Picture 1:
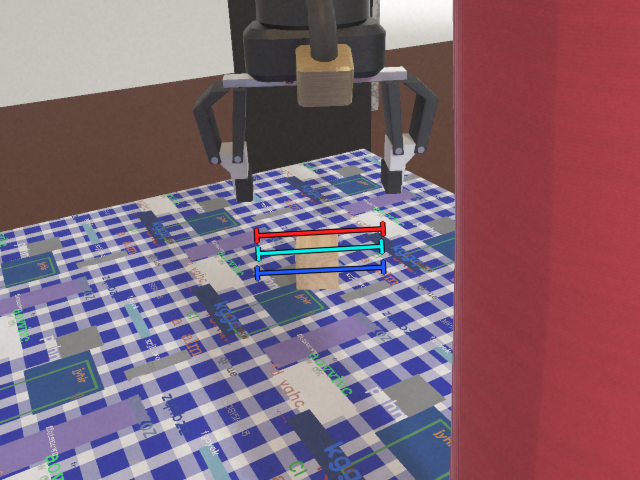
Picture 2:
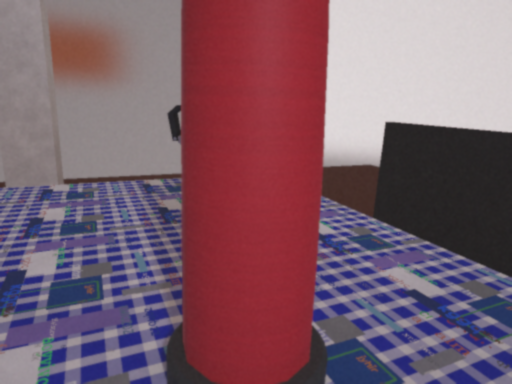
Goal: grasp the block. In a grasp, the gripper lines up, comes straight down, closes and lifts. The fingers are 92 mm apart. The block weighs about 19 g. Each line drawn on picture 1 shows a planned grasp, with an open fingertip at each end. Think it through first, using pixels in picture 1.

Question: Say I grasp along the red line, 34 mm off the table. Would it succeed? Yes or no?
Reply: Open fingertips: [256, 235] and [383, 228]
Way in: clear.
Between the pads: nothing. They close 4 mm short of it.
Answer: No
